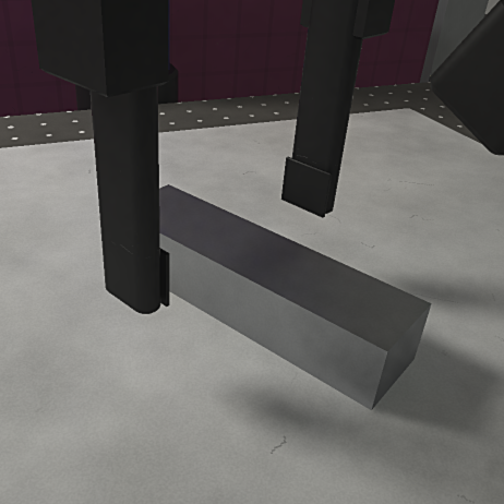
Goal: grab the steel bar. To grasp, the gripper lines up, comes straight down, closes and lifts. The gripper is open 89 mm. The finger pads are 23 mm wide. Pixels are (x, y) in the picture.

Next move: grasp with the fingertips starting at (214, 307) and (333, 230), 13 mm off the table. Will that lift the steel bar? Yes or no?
Yes
